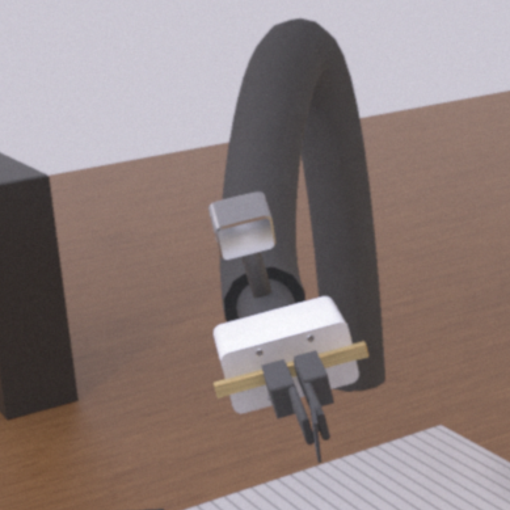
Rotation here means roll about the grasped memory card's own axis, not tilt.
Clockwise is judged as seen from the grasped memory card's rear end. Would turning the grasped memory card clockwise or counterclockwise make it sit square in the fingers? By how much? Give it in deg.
7° clockwise
